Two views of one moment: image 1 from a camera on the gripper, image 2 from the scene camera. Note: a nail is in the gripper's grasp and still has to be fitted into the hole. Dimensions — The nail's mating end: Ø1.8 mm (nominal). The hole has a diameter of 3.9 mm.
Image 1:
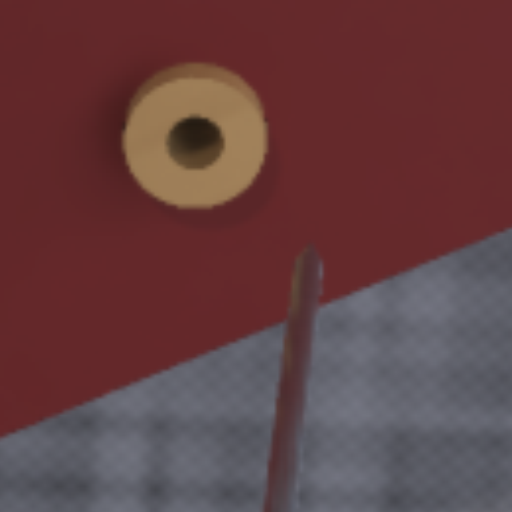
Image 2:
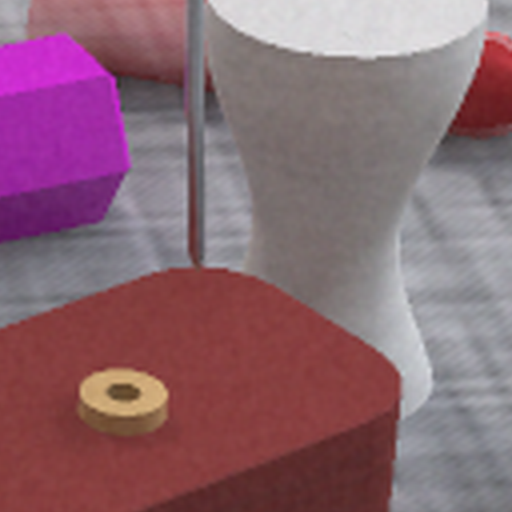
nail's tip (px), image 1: x=311, y=243
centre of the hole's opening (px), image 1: x=195, y=143
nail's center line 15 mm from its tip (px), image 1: x=294, y=379
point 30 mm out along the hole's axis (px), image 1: x=194, y=348
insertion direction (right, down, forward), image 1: [-0.08, -0.35, 0.93]
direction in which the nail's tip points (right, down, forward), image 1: [0.03, -0.45, 0.89]
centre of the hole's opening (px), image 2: x=123, y=392
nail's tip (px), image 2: x=197, y=271
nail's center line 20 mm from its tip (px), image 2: x=195, y=122
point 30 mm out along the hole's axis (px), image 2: x=137, y=154
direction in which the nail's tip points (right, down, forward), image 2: [0.15, 0.78, 0.60]
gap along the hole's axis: 15.0 mm
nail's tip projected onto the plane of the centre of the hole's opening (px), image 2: x=189, y=388
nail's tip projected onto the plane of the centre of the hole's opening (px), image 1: x=302, y=149
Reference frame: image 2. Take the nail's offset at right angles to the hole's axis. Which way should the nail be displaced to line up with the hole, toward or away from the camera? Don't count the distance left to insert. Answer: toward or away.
toward
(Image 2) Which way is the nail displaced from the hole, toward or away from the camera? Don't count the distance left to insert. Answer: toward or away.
away
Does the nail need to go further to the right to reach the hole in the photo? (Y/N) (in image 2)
N
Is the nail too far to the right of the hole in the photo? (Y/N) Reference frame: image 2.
Y
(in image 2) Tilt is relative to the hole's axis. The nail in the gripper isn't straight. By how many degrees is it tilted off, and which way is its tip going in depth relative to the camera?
8°, tip away from the camera
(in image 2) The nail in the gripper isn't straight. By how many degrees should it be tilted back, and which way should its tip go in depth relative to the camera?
8°, tip toward the camera
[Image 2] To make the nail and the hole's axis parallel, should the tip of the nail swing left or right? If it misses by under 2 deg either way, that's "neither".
left
